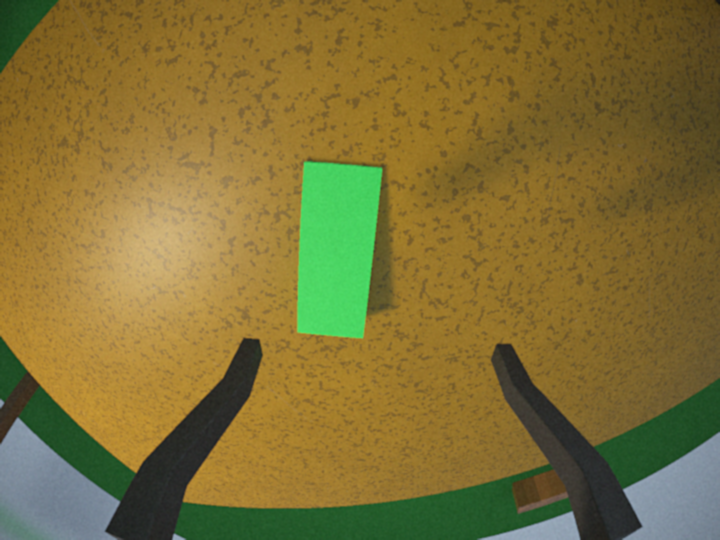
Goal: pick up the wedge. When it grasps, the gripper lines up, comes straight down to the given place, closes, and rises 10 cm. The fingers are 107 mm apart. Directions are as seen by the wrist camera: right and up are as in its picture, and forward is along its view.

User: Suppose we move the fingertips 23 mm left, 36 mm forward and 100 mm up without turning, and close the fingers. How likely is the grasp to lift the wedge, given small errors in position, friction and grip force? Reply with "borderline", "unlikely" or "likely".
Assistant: unlikely

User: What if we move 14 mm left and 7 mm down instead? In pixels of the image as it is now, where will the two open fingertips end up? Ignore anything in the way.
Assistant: (233, 360) and (463, 368)

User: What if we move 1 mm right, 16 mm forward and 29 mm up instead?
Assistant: (270, 282) and (485, 288)

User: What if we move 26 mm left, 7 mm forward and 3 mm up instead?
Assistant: (216, 334) and (438, 344)

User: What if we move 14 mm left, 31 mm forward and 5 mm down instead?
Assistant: (253, 343) and (447, 349)
